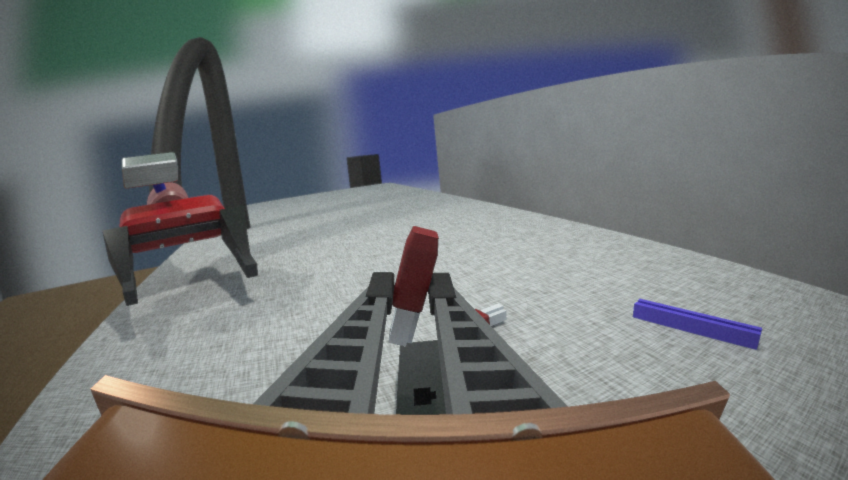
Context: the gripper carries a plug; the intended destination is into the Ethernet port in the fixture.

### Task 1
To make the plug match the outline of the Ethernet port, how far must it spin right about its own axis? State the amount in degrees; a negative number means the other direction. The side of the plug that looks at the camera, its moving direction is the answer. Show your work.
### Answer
Across its bottom, its midline runs from (386, 335) to (408, 340)
Matched to the Ethernet port, that would run from (386, 335) to (408, 340)
So it's rolled about 0°
Answer: 0
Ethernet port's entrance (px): (422, 396)
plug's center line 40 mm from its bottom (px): (423, 238)
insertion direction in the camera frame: [0.10, 0.97, 0.24]
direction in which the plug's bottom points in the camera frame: [-0.25, 0.95, 0.20]
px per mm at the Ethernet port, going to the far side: 1.4
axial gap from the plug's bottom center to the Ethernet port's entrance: 29.2 mm
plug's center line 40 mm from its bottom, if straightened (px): (383, 235)
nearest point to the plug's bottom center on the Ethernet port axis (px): (414, 335)
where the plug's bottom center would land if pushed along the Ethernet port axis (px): (406, 398)
